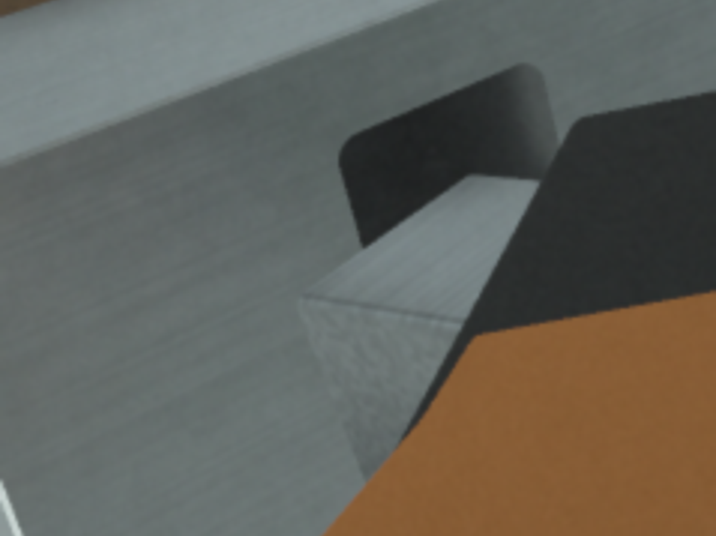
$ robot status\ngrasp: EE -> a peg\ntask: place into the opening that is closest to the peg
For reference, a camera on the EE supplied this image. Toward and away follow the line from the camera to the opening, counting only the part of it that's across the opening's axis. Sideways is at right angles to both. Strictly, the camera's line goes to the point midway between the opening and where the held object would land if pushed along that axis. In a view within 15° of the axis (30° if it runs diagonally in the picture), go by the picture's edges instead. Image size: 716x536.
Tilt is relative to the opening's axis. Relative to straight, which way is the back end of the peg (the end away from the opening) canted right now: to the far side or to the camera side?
Far side

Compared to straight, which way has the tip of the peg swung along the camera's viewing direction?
Toward the camera

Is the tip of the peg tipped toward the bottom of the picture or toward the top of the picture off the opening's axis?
Down

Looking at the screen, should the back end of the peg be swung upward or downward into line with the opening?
downward

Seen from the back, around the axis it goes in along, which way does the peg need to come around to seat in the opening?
Clockwise

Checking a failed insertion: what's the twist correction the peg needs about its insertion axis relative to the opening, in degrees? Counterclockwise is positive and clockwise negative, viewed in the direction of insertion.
-2.6°

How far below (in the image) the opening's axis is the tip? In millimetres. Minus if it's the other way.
9.1

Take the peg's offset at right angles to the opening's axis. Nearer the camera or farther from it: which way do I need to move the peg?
Farther from it.

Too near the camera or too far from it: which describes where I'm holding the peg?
Too near the camera.

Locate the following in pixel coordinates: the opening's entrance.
(465, 196)

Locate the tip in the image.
(422, 331)

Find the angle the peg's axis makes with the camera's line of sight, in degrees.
41.8

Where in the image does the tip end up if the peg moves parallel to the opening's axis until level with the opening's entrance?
(304, 246)
